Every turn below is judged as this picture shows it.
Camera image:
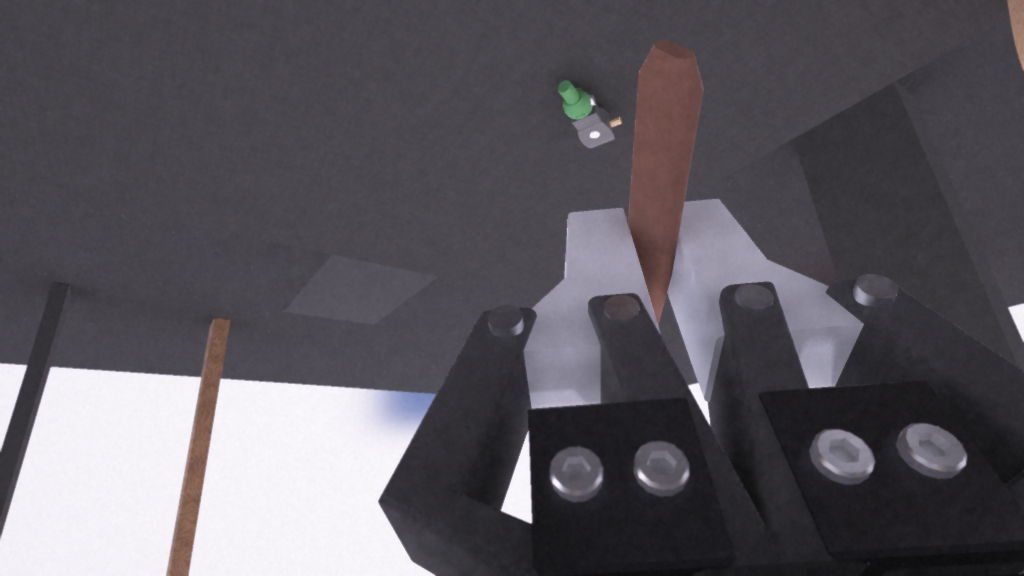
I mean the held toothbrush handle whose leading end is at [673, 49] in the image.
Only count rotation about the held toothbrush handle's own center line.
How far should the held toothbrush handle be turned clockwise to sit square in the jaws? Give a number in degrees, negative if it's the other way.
29
